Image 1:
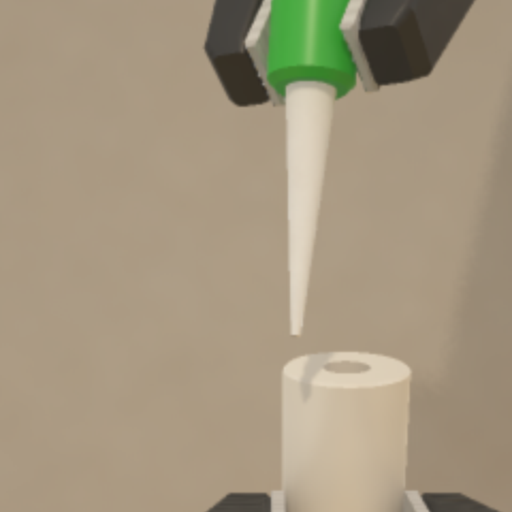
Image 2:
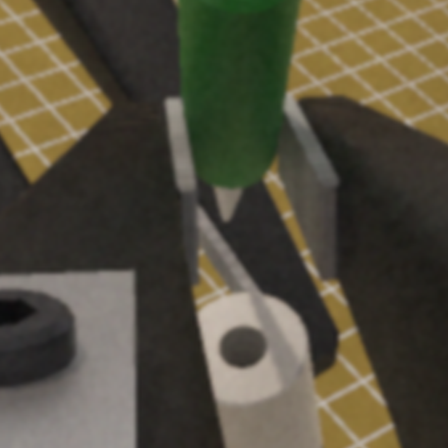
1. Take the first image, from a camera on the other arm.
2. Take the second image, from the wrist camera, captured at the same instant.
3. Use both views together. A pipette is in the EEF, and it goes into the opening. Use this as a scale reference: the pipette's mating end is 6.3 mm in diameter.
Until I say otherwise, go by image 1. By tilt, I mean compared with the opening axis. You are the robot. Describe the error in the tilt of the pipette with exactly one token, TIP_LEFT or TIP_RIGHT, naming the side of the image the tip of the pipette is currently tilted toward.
TIP_LEFT
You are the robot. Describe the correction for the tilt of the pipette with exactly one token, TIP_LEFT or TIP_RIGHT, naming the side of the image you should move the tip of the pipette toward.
TIP_RIGHT
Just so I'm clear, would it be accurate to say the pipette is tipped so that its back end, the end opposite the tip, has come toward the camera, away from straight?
No
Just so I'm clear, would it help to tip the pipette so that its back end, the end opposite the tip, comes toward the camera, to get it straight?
Yes
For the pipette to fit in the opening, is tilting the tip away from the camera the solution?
Yes
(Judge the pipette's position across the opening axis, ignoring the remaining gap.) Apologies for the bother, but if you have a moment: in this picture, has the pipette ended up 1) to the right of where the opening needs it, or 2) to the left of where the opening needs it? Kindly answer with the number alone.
2
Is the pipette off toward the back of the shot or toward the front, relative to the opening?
Toward the front
